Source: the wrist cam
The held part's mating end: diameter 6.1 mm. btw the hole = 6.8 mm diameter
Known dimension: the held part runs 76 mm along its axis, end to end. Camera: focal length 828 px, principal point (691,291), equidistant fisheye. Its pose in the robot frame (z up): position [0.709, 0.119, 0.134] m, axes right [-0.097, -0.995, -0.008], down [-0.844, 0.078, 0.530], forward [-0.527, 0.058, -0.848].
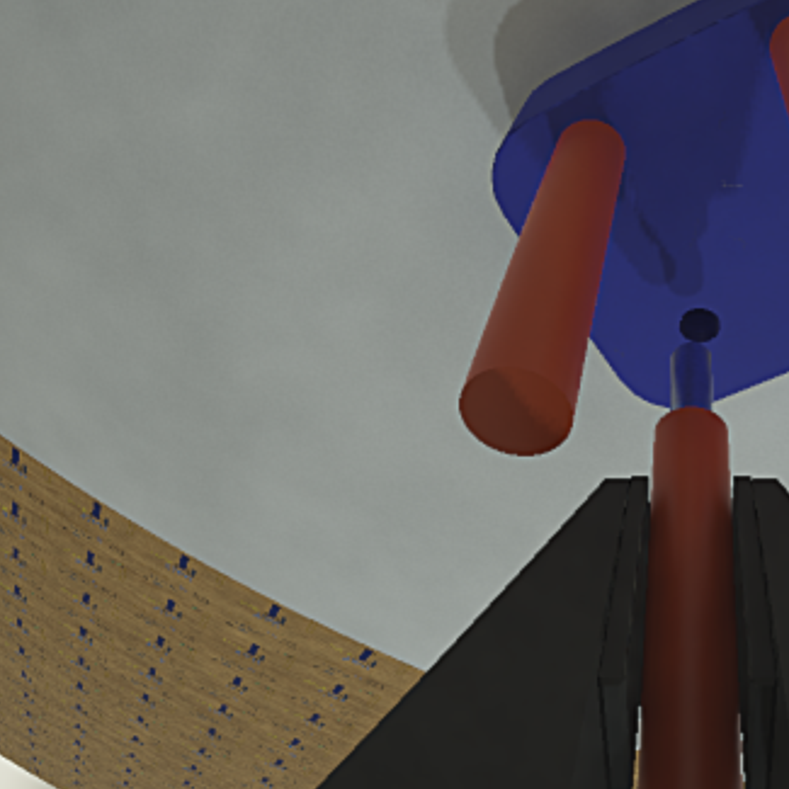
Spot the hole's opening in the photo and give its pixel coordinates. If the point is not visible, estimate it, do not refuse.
(699,325)

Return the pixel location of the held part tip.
(691,357)

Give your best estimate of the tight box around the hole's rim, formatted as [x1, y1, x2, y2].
[679, 308, 720, 342]

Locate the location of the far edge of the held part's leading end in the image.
(691,372)

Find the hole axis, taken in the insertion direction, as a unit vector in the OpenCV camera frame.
[0.01, -0.53, 0.85]

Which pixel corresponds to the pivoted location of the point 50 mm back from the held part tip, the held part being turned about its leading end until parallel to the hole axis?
(687,629)

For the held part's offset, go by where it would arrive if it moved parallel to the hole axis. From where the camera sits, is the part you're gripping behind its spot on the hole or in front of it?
In front

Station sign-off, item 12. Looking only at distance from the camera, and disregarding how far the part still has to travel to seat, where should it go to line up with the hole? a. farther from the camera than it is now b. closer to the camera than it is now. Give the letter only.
a

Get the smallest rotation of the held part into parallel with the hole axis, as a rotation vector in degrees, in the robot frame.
[0, 2, 0]

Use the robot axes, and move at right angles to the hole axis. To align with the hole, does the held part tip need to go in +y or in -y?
-y

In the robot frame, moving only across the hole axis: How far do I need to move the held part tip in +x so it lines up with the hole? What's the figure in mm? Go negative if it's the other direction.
-1.6

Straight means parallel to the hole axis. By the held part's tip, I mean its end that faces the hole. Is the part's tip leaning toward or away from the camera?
It's leaning toward the camera.
